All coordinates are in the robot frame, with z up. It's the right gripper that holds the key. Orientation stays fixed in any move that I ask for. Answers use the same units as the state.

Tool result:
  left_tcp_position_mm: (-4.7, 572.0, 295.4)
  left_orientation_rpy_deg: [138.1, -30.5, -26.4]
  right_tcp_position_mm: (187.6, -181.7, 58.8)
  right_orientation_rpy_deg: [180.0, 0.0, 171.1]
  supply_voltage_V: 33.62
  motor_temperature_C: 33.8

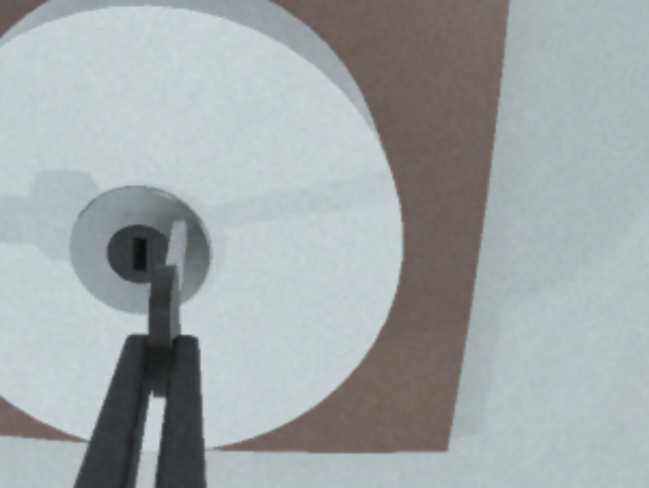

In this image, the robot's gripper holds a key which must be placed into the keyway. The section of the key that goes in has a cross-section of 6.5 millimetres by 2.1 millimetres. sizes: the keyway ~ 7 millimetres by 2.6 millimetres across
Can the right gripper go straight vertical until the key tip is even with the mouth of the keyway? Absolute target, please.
(187.6, -181.7, 58.6)
